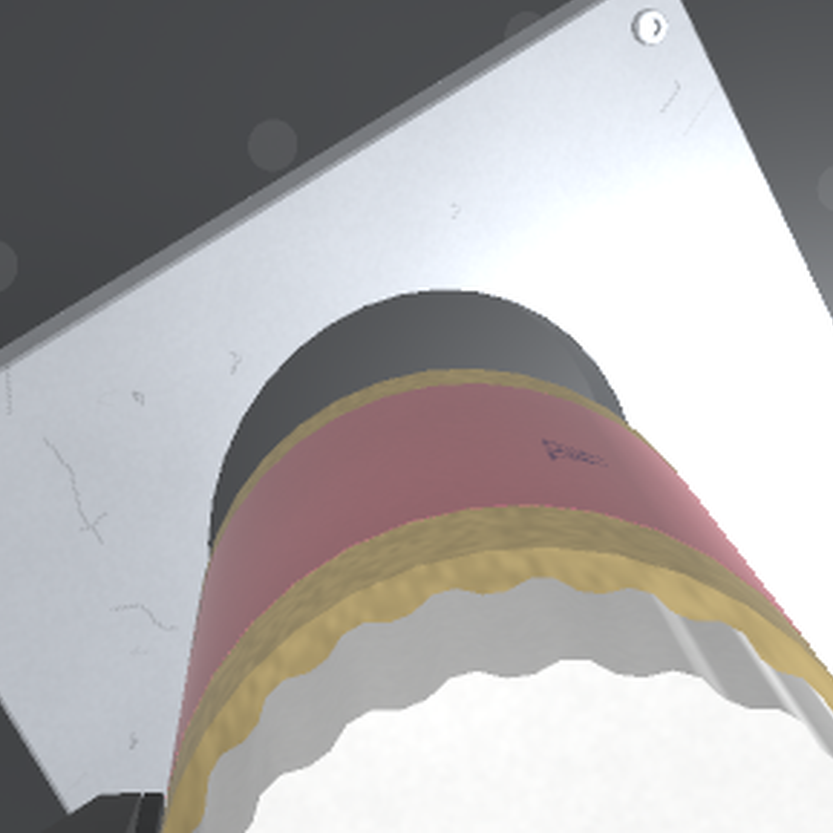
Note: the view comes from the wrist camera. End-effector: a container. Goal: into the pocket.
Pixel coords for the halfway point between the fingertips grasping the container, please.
(512,817)
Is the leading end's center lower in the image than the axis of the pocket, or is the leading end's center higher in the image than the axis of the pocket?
lower
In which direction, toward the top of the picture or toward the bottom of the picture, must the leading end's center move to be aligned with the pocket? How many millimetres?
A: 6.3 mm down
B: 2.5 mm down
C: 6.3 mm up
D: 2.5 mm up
D
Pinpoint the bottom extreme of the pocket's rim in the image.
(434,755)
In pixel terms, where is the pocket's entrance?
(434,523)
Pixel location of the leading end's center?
(462,623)
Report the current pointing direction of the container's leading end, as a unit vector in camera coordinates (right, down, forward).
[0.01, -0.05, 1.00]
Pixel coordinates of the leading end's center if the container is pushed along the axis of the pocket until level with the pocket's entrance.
(379,553)
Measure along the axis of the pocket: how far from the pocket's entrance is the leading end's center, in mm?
21.1 mm
